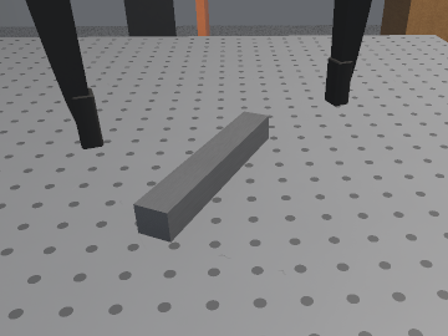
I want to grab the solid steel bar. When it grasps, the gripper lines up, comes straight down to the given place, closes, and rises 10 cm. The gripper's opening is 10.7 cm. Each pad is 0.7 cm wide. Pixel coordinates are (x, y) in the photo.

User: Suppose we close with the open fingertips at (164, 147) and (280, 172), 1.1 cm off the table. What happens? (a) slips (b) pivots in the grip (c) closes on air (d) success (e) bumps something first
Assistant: d
